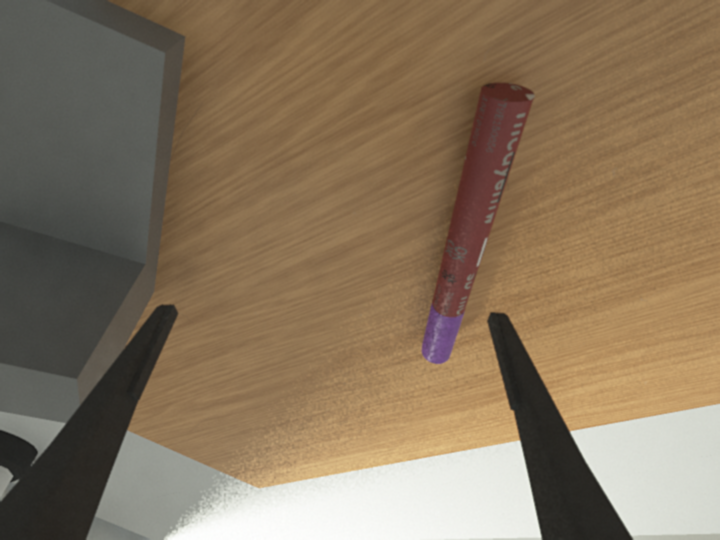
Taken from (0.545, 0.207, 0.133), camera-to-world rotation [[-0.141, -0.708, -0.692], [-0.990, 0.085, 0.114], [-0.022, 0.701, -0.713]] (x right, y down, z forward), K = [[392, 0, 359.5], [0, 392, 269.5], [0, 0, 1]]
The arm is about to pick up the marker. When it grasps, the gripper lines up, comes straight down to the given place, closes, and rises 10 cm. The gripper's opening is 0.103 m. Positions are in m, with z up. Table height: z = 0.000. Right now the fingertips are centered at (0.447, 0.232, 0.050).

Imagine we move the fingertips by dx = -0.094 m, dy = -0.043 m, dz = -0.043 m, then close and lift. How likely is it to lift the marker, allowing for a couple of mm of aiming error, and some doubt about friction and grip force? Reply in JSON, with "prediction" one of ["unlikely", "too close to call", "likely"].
{"prediction": "too close to call"}

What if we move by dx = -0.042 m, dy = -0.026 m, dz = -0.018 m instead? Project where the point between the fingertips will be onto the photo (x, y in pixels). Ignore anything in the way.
(412, 336)

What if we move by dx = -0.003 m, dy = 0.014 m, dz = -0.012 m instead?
(297, 292)
